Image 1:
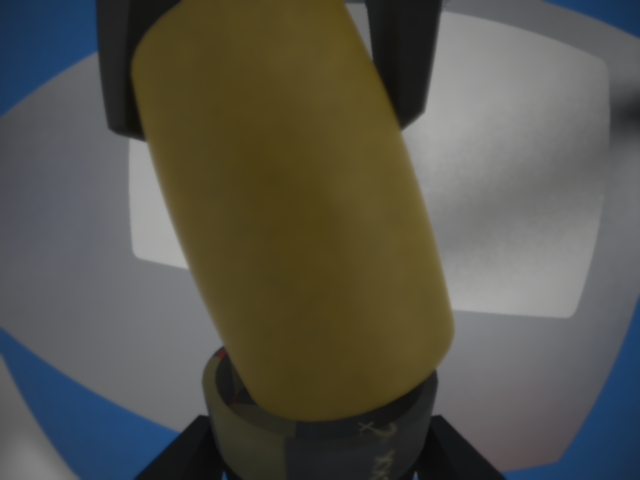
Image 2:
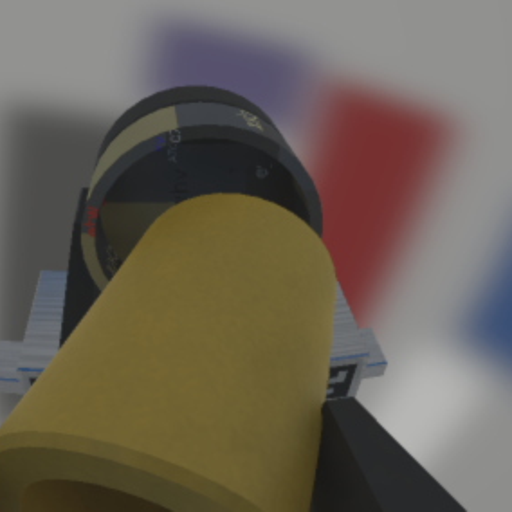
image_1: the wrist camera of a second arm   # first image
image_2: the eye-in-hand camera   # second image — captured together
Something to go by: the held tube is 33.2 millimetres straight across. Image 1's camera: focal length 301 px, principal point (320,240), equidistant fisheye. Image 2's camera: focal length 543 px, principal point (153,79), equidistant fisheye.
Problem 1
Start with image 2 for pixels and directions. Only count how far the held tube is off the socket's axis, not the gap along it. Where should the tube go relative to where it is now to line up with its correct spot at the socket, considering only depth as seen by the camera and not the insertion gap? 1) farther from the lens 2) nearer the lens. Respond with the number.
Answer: 2
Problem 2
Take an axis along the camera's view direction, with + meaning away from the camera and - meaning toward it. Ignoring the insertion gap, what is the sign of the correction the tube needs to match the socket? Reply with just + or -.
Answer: -
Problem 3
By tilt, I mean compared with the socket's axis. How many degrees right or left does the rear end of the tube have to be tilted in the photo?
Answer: 19° right.
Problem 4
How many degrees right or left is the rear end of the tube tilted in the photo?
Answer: 19° left.
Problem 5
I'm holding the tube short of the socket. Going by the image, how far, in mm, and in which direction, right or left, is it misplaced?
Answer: 3.1 mm, right
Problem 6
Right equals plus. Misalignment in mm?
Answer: 3.1 mm
